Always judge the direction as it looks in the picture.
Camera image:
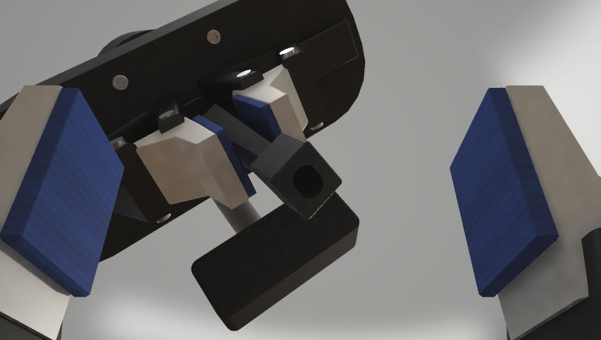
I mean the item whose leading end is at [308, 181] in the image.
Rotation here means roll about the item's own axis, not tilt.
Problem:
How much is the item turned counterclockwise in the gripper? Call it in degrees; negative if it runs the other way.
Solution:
17
